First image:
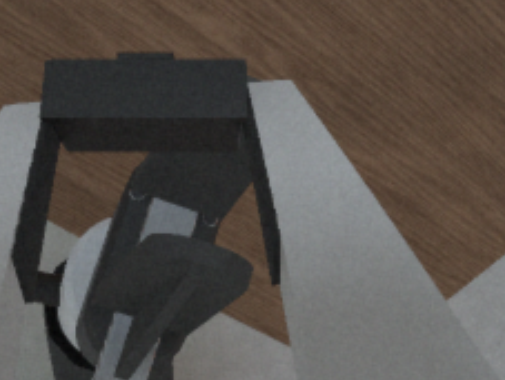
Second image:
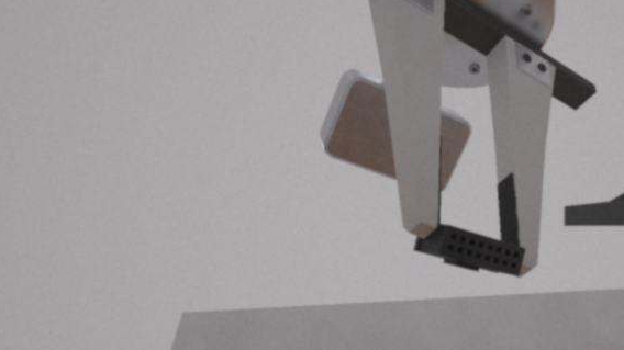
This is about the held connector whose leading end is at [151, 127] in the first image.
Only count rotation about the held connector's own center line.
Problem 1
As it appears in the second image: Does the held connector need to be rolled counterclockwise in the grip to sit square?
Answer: No
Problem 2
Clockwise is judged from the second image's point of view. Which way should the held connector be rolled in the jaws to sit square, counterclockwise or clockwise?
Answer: Clockwise
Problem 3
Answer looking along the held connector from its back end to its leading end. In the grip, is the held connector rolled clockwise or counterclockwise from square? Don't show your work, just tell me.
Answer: Clockwise
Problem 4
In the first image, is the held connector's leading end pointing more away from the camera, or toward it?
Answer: Away
